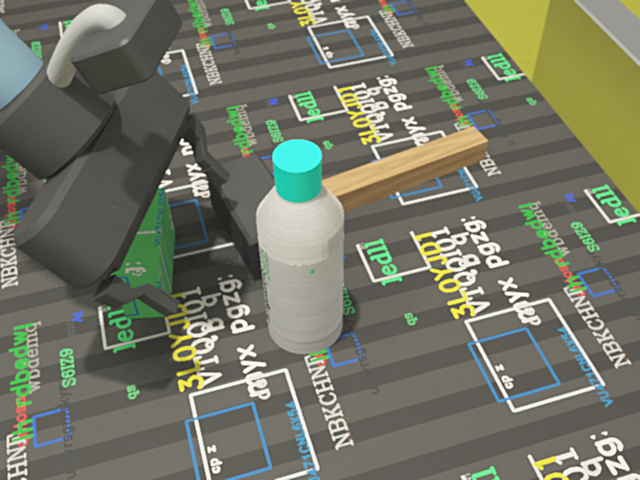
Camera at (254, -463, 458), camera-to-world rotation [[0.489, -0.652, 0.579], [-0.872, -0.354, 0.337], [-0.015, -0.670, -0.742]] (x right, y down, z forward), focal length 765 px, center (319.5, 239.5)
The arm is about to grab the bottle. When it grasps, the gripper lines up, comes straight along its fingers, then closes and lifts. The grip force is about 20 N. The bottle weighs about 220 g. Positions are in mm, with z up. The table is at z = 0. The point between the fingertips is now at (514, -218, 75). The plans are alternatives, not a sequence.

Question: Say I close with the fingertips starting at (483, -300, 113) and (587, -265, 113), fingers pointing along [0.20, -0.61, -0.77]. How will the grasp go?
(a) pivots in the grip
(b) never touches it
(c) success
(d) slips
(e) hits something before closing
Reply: c

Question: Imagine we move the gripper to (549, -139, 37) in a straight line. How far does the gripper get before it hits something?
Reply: About 61 mm

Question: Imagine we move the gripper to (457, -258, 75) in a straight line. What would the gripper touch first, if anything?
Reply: Nothing

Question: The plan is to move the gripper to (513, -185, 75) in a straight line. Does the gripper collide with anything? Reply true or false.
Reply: false
